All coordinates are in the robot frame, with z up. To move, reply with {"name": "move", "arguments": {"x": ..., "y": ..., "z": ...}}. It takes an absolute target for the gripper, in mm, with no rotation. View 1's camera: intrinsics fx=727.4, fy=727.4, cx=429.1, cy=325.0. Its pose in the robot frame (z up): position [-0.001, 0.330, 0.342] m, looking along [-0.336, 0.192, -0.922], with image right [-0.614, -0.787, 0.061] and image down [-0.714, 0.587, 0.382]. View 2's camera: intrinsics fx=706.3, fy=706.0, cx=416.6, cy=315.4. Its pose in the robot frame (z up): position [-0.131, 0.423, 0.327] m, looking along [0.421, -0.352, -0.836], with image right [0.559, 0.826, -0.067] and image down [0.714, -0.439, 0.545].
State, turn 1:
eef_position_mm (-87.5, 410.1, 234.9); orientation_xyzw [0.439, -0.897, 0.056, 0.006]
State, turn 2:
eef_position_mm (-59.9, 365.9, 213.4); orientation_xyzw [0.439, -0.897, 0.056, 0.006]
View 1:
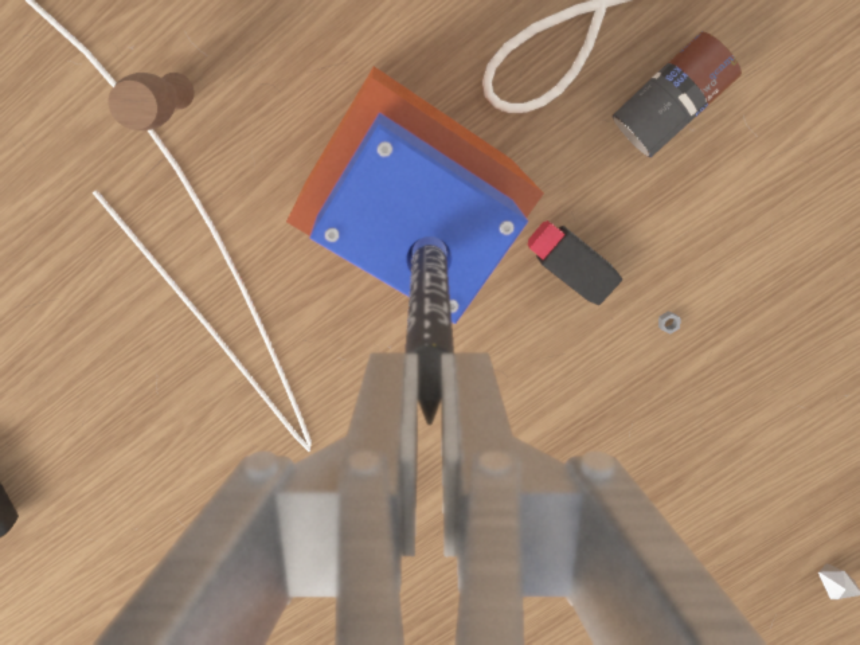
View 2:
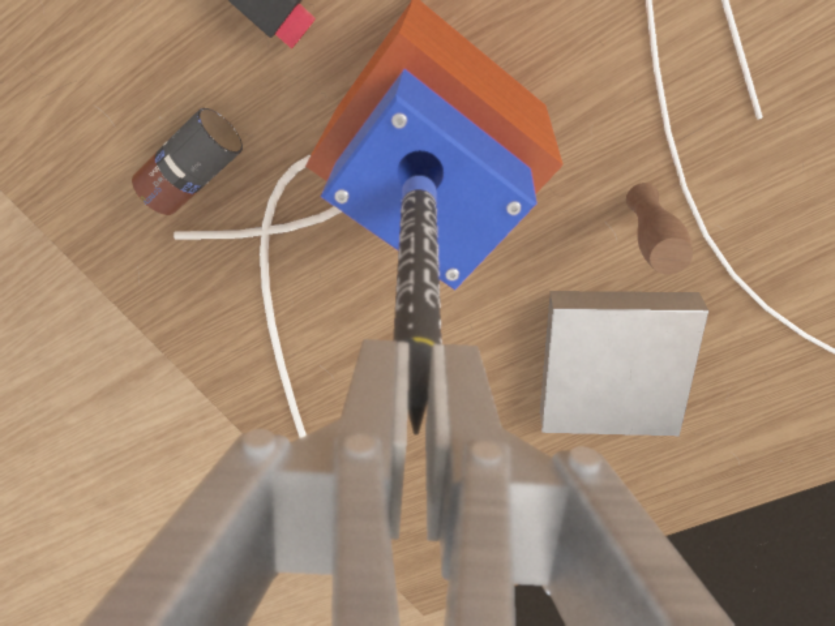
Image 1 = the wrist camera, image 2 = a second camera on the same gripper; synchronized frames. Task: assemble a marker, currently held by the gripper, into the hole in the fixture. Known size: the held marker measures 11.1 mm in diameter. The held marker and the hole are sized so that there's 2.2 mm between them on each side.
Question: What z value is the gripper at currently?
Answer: 213.4
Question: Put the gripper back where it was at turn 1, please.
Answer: {"name": "move", "arguments": {"x": -87.5, "y": 410.1, "z": 234.9}}
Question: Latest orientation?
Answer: [0.439, -0.897, 0.056, 0.006]
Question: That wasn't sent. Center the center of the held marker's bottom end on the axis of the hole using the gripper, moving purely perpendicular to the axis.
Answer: {"name": "move", "arguments": {"x": -63.2, "y": 368.3, "z": 213.4}}
